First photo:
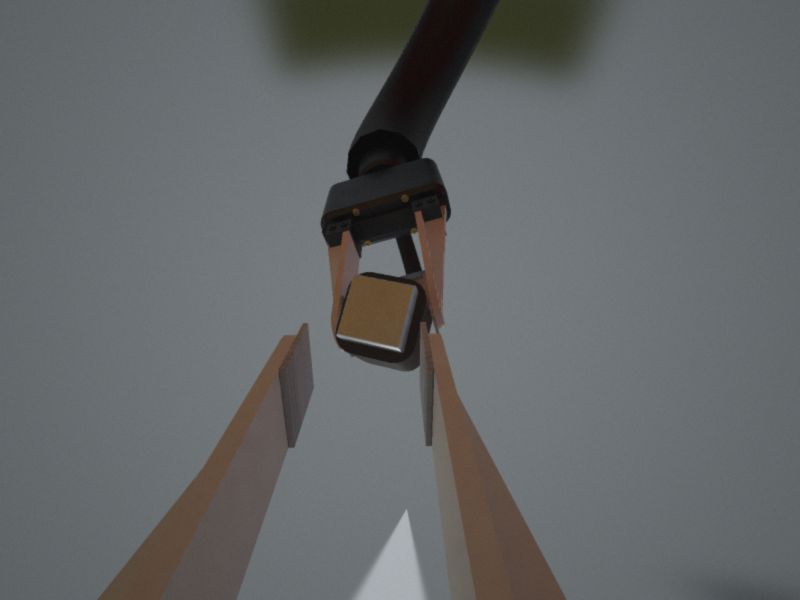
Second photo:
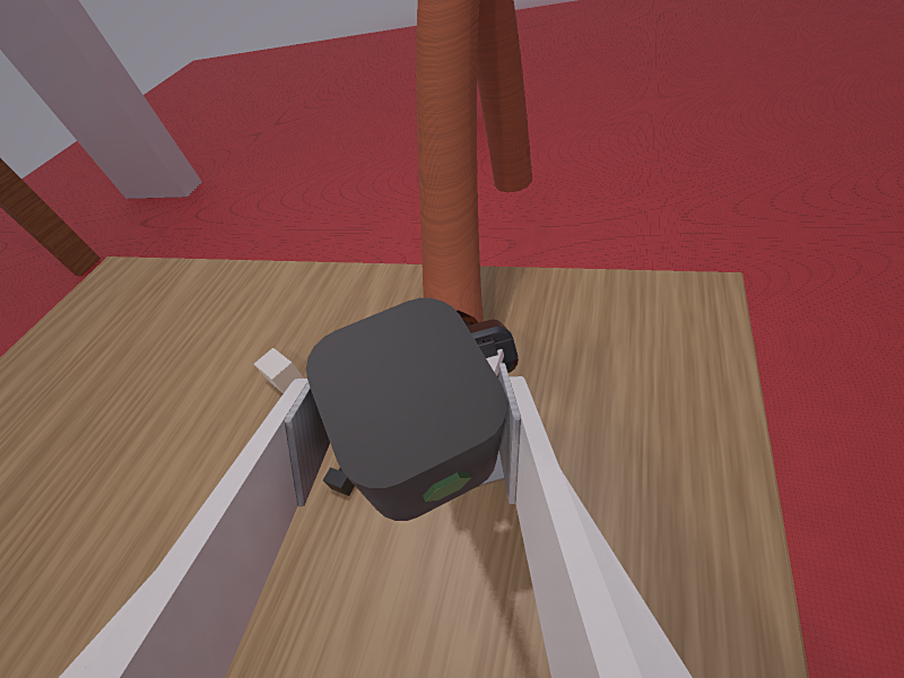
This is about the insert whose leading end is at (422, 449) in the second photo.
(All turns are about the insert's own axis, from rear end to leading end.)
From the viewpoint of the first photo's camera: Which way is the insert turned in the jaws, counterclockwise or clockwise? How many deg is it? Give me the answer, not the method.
25 degrees clockwise
